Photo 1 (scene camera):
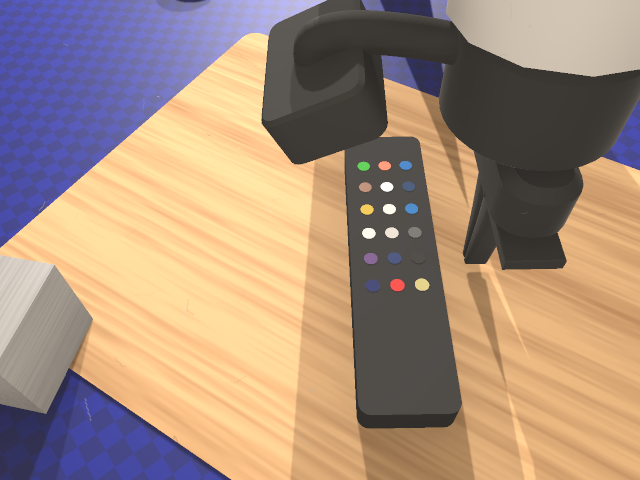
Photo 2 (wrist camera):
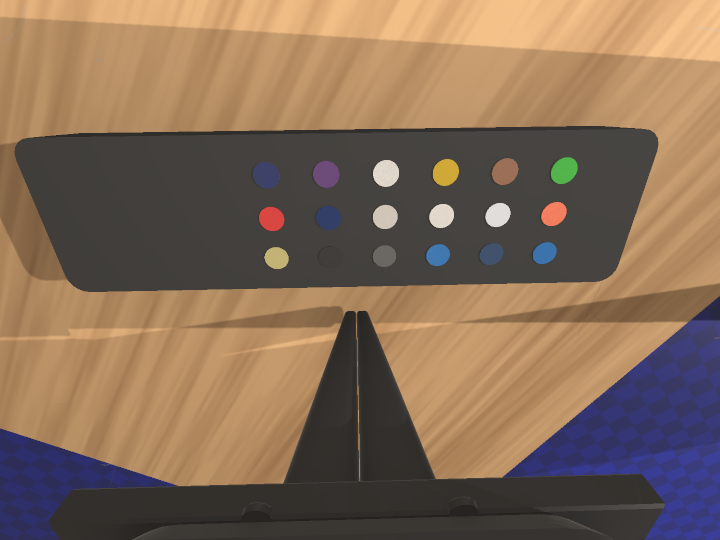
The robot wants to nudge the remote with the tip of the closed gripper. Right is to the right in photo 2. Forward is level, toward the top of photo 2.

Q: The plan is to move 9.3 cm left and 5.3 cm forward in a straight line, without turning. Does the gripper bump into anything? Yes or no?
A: Yes
